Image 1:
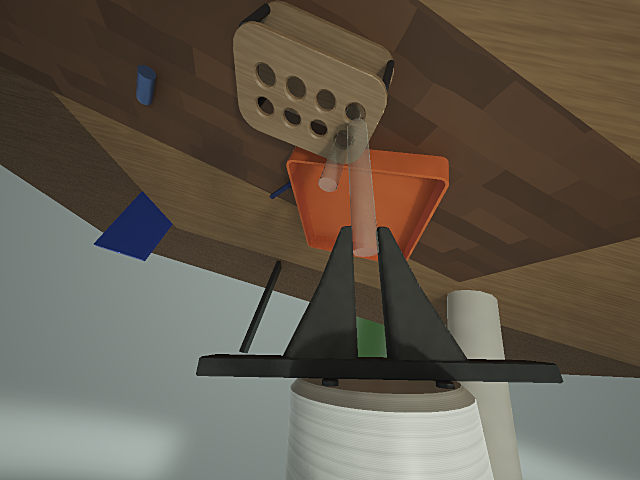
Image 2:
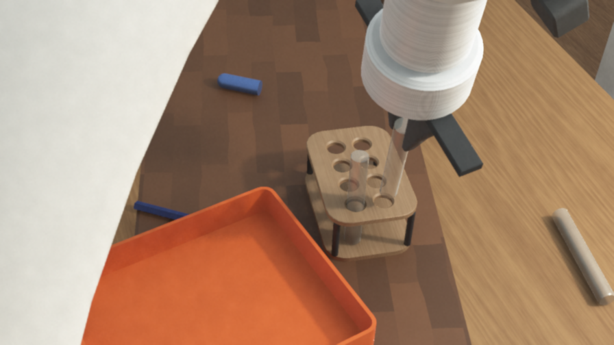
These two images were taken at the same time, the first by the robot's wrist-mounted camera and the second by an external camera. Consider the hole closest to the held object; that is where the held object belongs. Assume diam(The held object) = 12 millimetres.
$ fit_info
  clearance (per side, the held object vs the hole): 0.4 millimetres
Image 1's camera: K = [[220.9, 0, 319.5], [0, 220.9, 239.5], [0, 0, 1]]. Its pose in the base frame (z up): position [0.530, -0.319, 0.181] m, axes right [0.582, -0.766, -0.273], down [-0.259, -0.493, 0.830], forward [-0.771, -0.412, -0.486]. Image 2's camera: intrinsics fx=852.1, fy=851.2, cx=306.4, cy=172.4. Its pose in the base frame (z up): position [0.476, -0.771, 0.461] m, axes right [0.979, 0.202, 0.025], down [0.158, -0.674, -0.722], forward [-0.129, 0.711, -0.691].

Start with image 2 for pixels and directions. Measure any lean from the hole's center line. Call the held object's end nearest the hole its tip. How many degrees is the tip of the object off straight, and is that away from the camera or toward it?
16°, away from the camera
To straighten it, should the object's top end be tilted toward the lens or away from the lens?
Away from the lens, 16 degrees.
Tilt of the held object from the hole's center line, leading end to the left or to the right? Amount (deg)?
3° left
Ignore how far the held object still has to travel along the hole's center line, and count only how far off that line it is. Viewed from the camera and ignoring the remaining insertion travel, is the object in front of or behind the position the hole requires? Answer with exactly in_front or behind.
in_front
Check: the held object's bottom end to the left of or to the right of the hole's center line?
Right
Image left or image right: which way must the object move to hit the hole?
Image left
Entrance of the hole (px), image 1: (353, 114)
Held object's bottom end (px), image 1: (356, 126)
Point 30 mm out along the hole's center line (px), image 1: (343, 143)
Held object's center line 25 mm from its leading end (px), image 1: (358, 157)
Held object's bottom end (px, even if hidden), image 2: (388, 191)
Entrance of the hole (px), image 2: (383, 200)
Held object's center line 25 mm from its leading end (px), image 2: (392, 173)
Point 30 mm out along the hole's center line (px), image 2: (387, 168)
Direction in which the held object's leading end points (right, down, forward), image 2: [-0.03, 0.50, 0.86]
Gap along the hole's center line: 12.3 mm
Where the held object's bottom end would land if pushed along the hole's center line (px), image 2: (386, 204)
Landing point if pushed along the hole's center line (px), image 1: (360, 115)
